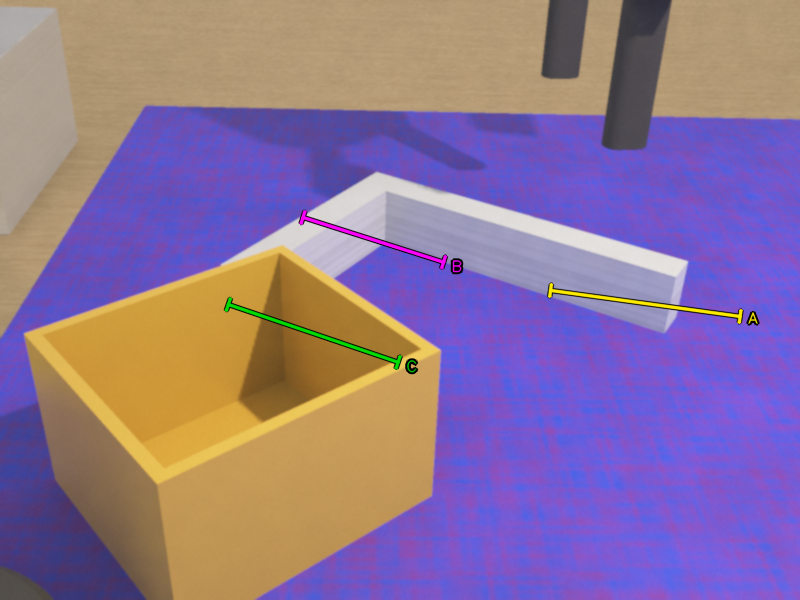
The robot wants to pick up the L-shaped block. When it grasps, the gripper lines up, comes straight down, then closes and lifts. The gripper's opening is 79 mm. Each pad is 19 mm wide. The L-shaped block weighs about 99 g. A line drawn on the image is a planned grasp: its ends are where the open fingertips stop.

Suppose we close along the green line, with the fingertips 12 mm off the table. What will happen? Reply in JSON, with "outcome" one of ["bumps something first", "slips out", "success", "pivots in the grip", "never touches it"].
{"outcome": "bumps something first"}
